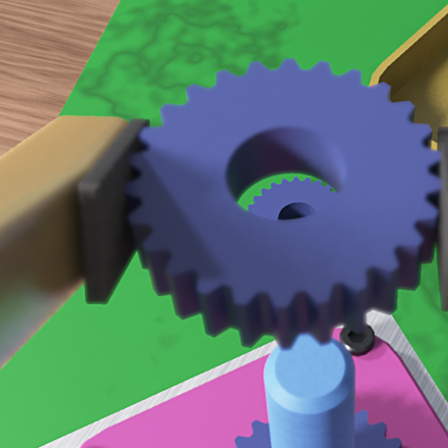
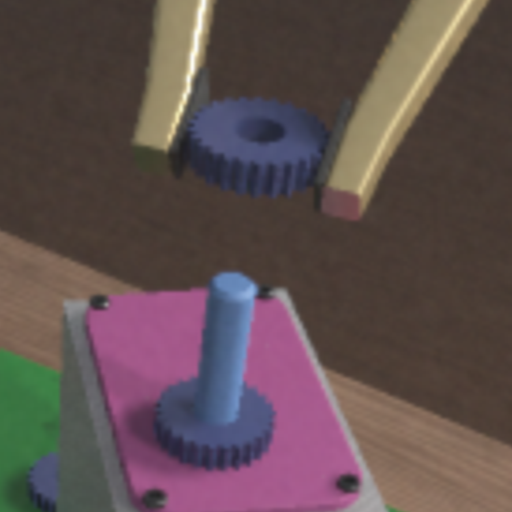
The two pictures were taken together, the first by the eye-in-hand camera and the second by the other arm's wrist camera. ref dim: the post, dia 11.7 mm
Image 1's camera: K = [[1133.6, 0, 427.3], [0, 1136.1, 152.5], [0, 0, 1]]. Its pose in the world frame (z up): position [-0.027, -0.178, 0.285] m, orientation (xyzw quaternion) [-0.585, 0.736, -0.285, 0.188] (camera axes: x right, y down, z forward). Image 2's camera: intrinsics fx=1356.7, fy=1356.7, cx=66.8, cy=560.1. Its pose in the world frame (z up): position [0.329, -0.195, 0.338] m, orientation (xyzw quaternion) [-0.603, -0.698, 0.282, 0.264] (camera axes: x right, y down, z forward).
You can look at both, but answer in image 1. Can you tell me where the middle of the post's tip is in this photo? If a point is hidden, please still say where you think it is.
x=309, y=366
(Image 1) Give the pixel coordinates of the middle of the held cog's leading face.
x=289, y=217
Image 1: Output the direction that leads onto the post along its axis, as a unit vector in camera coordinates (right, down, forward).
[-0.06, 0.64, 0.77]
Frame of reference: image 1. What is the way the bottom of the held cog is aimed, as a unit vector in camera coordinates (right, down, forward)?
[-0.04, 0.64, 0.77]
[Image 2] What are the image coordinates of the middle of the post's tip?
x=232, y=282
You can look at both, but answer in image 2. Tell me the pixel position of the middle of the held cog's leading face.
x=254, y=161
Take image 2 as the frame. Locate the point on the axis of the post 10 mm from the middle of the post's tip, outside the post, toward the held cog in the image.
x=237, y=246
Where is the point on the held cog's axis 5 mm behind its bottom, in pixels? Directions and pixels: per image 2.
x=257, y=141
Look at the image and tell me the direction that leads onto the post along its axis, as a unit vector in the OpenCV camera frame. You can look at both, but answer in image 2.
[-0.03, 0.71, 0.70]
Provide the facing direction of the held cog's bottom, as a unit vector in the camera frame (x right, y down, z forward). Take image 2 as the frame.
[-0.04, 0.71, 0.70]
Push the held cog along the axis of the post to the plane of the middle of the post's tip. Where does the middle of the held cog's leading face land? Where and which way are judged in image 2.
x=238, y=283
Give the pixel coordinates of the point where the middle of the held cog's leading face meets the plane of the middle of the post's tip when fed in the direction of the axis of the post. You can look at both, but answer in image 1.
x=298, y=368
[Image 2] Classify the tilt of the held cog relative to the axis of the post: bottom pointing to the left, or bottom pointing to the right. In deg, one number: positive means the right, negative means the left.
-1
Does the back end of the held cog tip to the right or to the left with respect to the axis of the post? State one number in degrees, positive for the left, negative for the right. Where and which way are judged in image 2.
-1
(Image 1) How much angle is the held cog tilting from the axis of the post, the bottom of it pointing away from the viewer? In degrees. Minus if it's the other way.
0
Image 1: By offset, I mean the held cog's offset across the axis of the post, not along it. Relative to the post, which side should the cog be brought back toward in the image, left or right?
Right
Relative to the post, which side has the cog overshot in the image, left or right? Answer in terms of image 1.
Left
